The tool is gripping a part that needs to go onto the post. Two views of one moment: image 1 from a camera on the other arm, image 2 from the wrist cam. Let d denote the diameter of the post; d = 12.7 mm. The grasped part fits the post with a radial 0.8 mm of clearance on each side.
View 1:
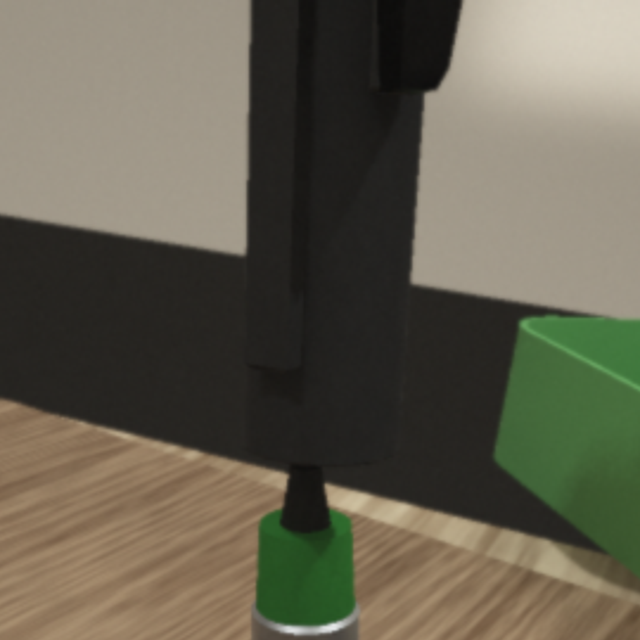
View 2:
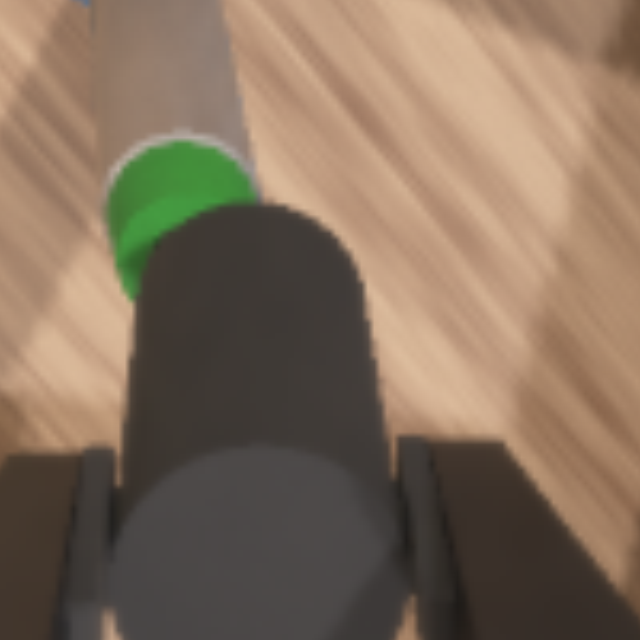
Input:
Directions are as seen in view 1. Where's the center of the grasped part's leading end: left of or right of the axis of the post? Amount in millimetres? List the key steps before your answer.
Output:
Leading end at (320, 447), post at (305, 465)
Gap along the axis ≈ 3.6 mm
Pushed straight on, it lands at (319, 476)
Its miss has a component of 14.3 px right
Scale that way ≈ 8.48 px/mm
Offset = 14.3 / 8.48 = 1.7 mm
So: right, 1.7 mm
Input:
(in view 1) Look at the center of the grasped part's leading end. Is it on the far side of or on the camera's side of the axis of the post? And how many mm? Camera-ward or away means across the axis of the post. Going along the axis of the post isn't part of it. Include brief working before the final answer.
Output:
View 1: leading end at (320, 447), post at (305, 465)
View 2: leading end at (251, 310), post at (192, 295)
Let g be the gap along the axis, d the offset away from view 1's camera, and s the offset to the right in view 1
s ≈ 1.7 mm
In view 1 it looks 2.1 mm out along the axis: 0.95 g + 0.33 d = 2.1
In view 2 it looks 4.3 mm across the axis (right is positive): -0.88 d + 0.47 s = 4.3
Solving: g = 3.6 mm, d = -4.0 mm
So: camera's side, 4.0 mm
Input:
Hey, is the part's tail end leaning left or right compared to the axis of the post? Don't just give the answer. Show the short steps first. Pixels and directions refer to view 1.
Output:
Leading end at (320, 447)
30 mm back along its center line: (333, 165)
If it were straight, that would be at (322, 165)
The difference has a component of 10.4 px right
At about 9.72 px/mm, that's 10.4 / 9.72 = 1.1 mm
Its tail end leans asin(1.1 / 30) = 2° that way, so its leading end points left
So: right
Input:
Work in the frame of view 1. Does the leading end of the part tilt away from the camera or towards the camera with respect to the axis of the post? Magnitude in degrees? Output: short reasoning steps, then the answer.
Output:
If it were straight, the part would be seen about 72° from end-on
It's seen about 76° from end-on
Its tail end leans 76 - 72 = 4° away from the camera, so its leading end points towards the camera
So: towards, 4°
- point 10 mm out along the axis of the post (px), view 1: (305, 383)
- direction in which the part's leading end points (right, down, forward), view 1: [-0.02, 0.94, 0.35]
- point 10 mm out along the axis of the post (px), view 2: (198, 345)
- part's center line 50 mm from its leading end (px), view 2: (259, 585)
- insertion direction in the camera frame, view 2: [-0.14, -0.34, 0.93]
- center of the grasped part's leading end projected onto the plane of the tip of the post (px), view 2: (247, 293)
